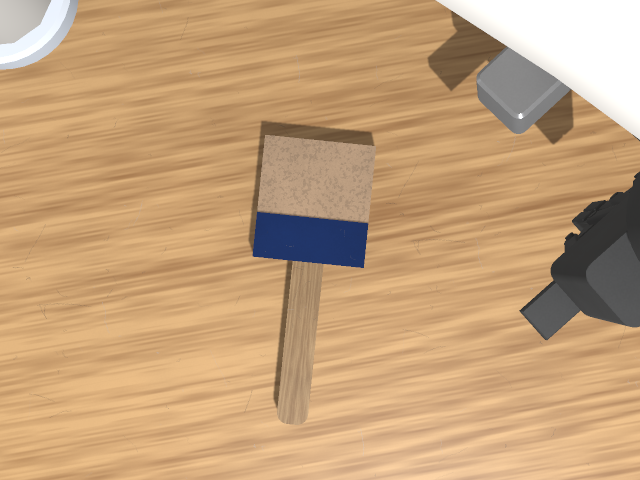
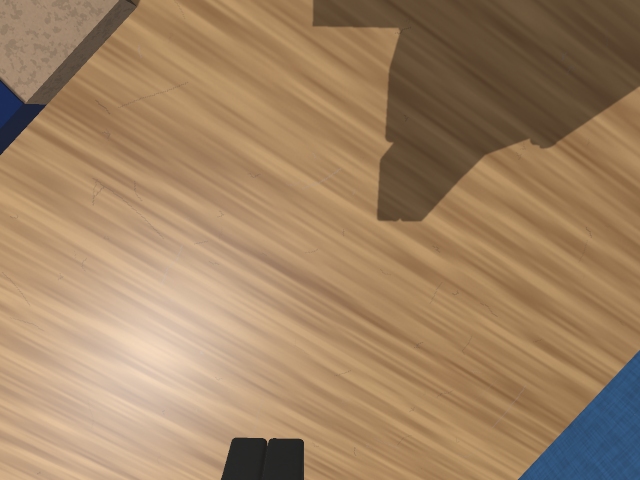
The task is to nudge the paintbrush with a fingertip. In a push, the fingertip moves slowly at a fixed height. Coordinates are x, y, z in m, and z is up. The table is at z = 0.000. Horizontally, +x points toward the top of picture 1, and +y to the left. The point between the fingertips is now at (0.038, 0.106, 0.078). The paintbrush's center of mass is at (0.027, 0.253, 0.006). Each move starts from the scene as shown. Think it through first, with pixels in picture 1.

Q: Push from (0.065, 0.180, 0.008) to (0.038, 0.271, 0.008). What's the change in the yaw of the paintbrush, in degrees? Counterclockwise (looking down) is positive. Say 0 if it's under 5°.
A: Center of mass: (309, 247)
Path: (435, 182) to (277, 229)
Looking along the push, its line passes 0.016 m right of the center of mass.
Pushing on the right turns it counterclockwise.
Answer: 30

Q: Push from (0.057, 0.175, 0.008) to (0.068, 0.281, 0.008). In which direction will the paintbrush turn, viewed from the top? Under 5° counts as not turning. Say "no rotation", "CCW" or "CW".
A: Center of mass: (309, 247)
Path: (442, 196) to (260, 177)
Looking along the push, its line passes 0.037 m right of the center of mass.
Pushing on the right turns it counterclockwise.
Answer: CCW

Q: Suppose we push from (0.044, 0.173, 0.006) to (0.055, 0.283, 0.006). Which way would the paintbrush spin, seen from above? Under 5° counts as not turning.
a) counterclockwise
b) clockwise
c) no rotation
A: Center of mass: (309, 247)
Path: (446, 219) to (258, 200)
Looking along the push, its line passes 0.024 m right of the center of mass.
Pushing on the right turns it counterclockwise.
Answer: a
